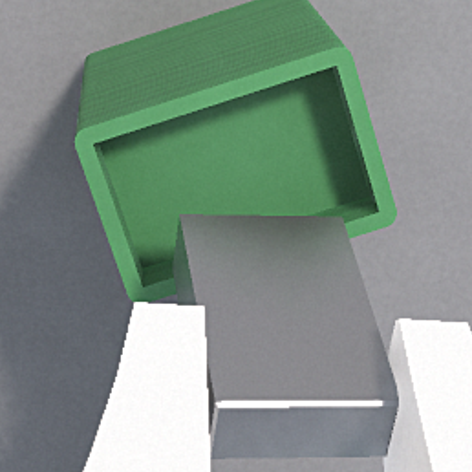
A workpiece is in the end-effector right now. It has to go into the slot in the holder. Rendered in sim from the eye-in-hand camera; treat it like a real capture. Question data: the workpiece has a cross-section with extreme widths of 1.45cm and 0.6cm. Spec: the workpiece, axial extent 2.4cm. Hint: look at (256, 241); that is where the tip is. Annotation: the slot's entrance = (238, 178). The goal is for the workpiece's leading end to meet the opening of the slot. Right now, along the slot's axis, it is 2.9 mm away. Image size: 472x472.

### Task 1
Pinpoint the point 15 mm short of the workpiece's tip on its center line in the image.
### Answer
(284, 353)
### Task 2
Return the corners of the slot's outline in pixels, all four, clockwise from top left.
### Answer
(92, 143), (336, 65), (379, 212), (142, 287)
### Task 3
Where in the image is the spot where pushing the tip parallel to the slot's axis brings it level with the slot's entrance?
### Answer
(253, 232)
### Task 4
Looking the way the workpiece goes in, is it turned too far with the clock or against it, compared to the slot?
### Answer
With it
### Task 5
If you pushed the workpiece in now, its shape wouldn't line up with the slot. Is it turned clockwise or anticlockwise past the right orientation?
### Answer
It's turned clockwise past it.
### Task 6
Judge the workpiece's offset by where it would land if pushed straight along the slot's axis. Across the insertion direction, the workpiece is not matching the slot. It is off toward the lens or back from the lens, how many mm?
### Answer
Back from the lens, 5.2 mm.
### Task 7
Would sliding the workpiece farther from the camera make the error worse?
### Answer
Yes
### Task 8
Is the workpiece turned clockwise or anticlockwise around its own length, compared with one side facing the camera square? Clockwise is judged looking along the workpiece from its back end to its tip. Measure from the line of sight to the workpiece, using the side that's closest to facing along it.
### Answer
Clockwise
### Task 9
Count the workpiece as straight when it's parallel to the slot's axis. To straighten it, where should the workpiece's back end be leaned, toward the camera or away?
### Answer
It should be leaned toward the camera.
